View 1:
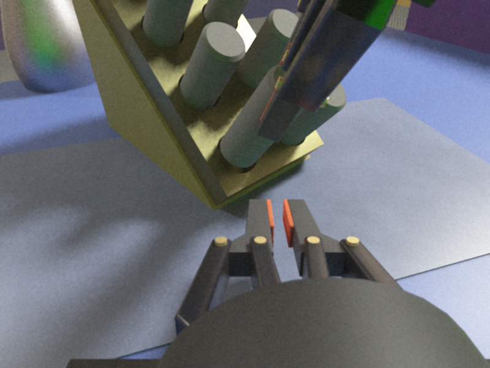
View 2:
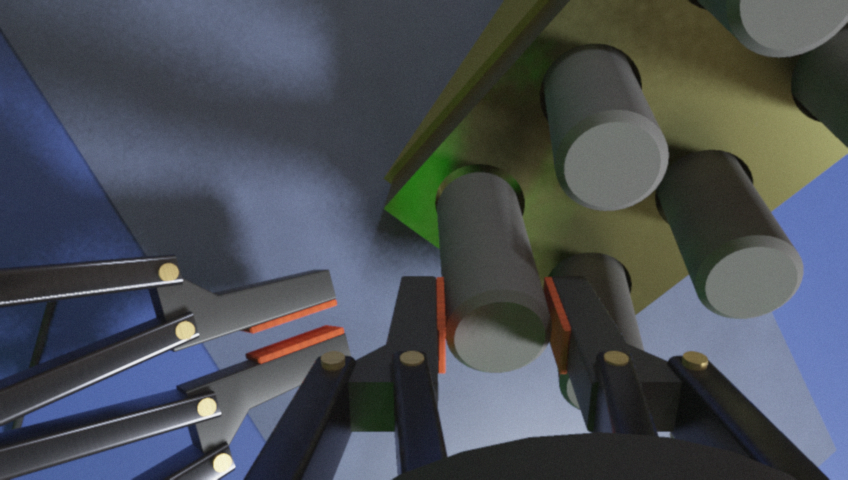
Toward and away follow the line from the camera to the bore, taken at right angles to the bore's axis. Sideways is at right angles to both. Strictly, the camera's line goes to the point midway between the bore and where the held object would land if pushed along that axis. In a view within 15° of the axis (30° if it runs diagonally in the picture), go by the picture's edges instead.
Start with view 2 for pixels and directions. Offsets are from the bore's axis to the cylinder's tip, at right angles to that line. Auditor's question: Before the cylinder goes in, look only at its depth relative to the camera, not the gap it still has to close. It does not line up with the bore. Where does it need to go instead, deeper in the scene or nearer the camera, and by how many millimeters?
Deeper in the scene, 1.0 mm

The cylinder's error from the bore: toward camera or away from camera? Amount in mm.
Toward camera, 1.0 mm.

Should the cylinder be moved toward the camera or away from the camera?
away from the camera

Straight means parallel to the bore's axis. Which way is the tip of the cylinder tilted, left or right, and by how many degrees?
Left, 6.8 degrees

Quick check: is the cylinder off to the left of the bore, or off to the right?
It's off to the left.

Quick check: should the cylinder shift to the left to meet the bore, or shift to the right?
It should shift to the right.

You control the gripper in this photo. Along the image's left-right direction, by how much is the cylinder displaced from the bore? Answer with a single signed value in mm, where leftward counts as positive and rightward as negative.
+0.8 mm
